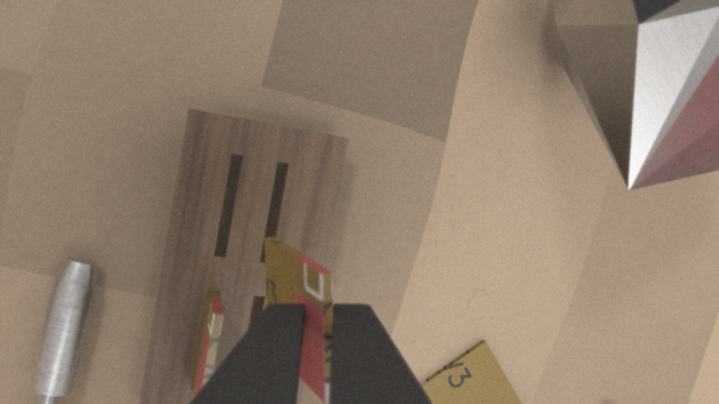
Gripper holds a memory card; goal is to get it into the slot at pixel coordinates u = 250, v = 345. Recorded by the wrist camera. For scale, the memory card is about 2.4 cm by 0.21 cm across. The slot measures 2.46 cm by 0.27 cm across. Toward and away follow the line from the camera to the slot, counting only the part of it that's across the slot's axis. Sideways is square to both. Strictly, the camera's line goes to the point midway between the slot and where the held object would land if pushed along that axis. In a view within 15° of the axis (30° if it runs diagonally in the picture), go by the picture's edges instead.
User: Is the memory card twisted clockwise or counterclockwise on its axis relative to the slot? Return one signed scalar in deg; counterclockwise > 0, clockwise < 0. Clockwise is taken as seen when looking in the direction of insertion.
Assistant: 13
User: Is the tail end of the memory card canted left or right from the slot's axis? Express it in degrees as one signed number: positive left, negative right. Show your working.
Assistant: Leading end at (270, 290)
30 mm back along its center line: (324, 335)
If it were straight, that would be at (293, 331)
The difference has a component of 27.5 px right
At about 5.69 px/mm, that's 27.5 / 5.69 = 4.8 mm
Its tail end leans asin(4.8 / 30) = 9° that way, so its leading end points left
Answer: -9
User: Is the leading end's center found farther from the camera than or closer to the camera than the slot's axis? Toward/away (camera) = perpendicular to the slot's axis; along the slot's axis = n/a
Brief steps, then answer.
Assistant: Leading end at (270, 290), slot at (250, 345)
Gap along the axis ≈ 18.6 mm
Pushed straight in, it lands at (260, 271)
Its miss has a component of 63.4 px closer to the camera
Scale that way ≈ 3.97 px/mm
Offset = 63.4 / 3.97 = 16.0 mm
Answer: closer
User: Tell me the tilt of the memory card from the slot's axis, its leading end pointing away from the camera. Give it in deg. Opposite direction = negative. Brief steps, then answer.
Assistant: Leading end at (270, 290)
30 mm back along its center line: (324, 335)
If it were straight, that would be at (293, 331)
The difference has a component of 17.6 px farther from the camera
At about 5.36 px/mm, that's 17.6 / 5.36 = 3.3 mm
Its tail end leans asin(3.3 / 30) = 6° that way, so its leading end points closer to the camera
Answer: -6
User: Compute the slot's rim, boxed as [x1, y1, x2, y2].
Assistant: [236, 295, 265, 394]
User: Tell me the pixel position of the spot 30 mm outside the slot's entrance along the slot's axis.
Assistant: (266, 391)
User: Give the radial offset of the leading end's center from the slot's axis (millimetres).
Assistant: 18.3
